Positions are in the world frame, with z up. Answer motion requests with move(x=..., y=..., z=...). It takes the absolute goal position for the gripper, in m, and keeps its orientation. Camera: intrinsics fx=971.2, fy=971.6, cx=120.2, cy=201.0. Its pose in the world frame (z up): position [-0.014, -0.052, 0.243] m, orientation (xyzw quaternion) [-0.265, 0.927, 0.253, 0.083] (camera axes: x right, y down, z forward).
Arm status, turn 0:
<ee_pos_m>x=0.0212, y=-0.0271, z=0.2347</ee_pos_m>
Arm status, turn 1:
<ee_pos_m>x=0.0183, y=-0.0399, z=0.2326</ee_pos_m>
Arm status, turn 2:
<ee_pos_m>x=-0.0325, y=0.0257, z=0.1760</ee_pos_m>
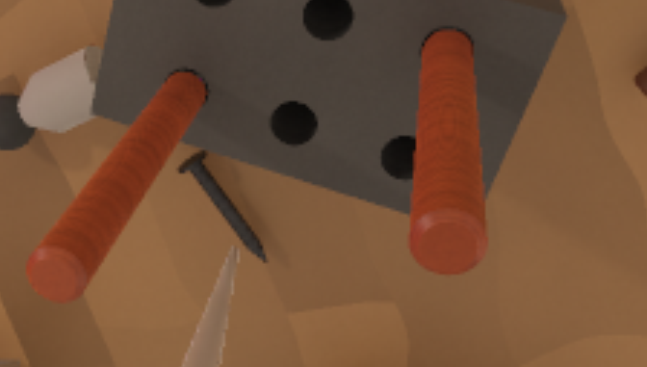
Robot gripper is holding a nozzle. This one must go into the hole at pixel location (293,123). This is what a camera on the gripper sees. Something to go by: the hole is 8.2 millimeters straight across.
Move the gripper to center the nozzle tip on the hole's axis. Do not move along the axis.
move(x=-0.0308, y=0.0117, z=0.1760)

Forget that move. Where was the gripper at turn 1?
x=0.0183, y=-0.0399, z=0.2326
